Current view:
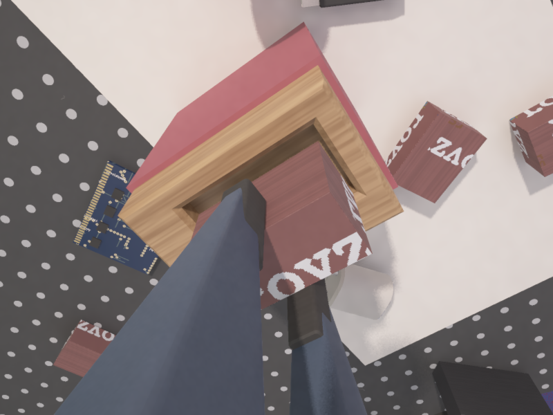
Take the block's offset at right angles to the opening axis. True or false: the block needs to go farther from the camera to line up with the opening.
True

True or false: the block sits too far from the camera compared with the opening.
False

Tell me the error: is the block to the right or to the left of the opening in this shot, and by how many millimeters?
To the right, 2.0 millimeters
